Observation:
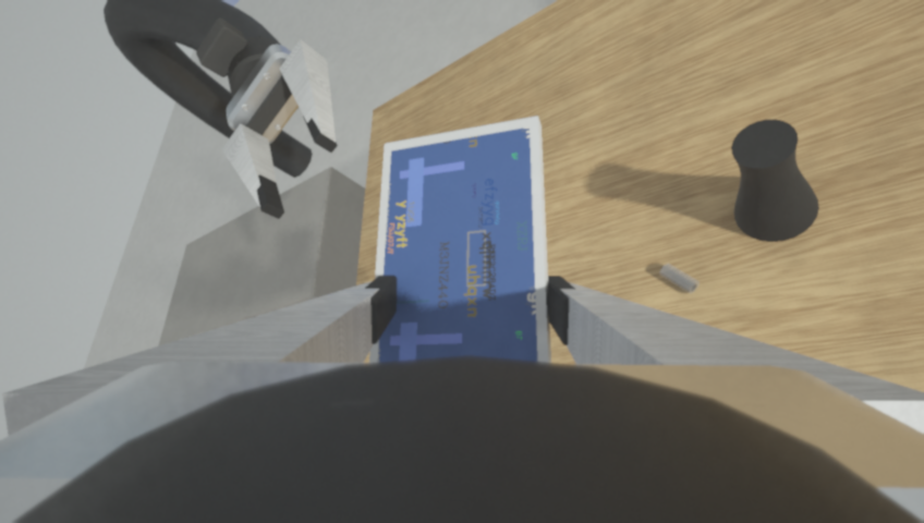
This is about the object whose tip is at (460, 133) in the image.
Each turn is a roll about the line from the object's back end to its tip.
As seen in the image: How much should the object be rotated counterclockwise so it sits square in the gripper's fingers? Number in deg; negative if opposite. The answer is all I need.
-18
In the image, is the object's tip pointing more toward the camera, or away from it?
Away
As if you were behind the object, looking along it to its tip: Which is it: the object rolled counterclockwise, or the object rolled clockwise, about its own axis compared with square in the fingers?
Counterclockwise
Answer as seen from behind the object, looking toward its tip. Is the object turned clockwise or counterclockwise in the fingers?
Counterclockwise
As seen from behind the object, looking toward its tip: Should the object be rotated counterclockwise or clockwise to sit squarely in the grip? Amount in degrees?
Clockwise, 18°
